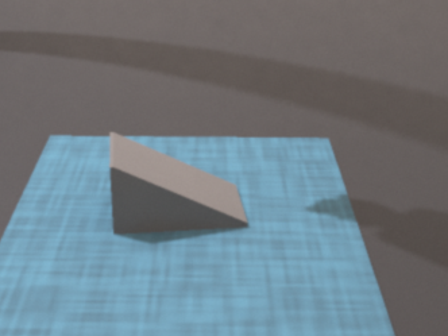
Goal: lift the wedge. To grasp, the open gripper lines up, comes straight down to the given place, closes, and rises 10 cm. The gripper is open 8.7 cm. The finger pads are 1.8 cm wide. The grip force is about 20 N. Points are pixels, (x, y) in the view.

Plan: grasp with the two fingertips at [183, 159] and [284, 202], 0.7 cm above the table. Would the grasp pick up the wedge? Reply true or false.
false
